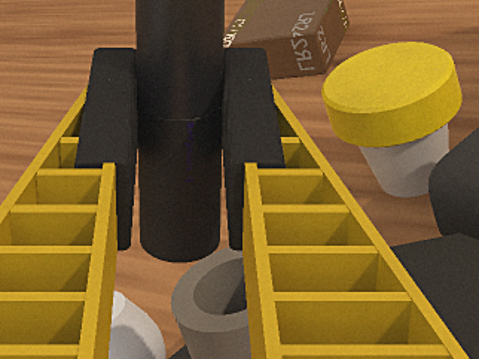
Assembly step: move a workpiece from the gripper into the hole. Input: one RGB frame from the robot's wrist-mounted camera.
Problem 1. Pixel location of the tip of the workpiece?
[179, 240]
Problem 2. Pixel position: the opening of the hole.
[234, 285]
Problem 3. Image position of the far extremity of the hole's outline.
[224, 262]
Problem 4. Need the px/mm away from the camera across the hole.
3.3
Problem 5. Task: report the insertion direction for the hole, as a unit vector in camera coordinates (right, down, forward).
[0.32, 0.86, 0.39]
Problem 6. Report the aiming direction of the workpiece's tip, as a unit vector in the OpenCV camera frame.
[0.00, 0.91, 0.42]
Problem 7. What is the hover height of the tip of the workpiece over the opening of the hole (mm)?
12.6 mm
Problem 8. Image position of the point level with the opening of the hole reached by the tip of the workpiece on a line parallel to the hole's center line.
[201, 295]
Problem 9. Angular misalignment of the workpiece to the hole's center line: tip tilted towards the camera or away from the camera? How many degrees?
away, 5 deg
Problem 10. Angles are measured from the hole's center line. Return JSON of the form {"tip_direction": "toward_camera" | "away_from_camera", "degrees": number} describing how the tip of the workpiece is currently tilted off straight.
{"tip_direction": "away_from_camera", "degrees": 5}
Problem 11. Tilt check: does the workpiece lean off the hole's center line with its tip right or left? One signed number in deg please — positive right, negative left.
-18
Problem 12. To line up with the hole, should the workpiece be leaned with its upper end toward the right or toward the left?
Its upper end should be leaned toward the left.
